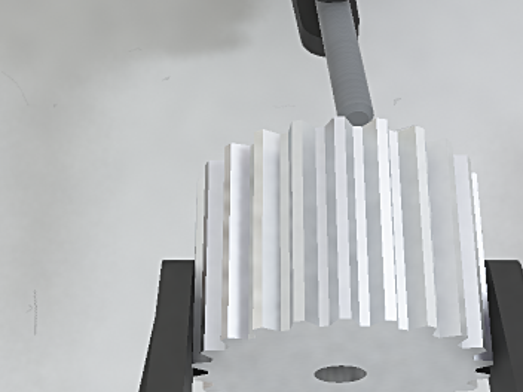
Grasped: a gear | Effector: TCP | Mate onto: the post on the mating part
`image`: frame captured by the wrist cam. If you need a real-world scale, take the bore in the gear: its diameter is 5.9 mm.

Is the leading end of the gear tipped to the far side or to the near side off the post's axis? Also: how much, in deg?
near side, 13.8 degrees

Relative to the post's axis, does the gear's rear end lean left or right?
left

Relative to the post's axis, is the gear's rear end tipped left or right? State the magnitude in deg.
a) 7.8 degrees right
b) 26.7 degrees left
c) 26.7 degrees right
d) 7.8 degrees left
d

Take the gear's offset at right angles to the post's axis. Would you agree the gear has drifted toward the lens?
Yes

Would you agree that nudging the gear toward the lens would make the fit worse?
Yes
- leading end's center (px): (335, 192)
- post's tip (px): (356, 120)
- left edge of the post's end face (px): (344, 123)
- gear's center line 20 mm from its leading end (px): (339, 347)
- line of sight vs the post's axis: 43.6 degrees
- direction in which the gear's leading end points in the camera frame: [0.01, -0.92, 0.40]
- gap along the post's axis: 21.0 mm
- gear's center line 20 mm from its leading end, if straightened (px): (358, 324)
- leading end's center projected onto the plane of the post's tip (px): (314, 78)
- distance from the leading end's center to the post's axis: 10.1 mm
